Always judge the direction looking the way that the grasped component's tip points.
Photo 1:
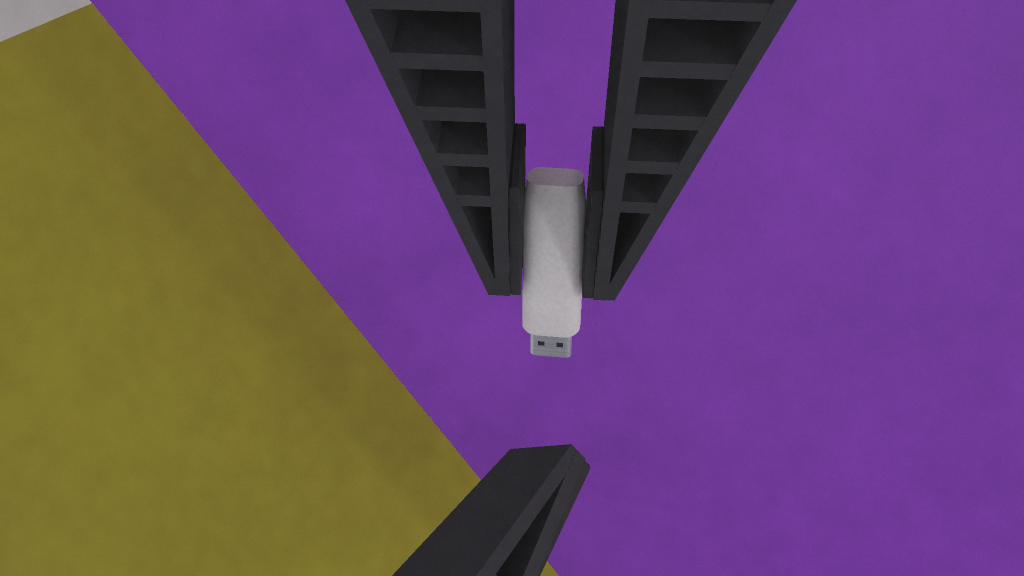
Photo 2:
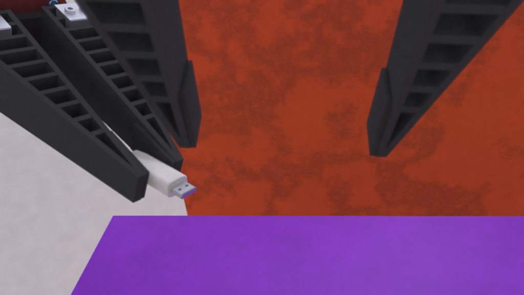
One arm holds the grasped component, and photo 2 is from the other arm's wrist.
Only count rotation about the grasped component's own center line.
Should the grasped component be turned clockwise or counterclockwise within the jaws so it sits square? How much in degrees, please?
counterclockwise, 5°
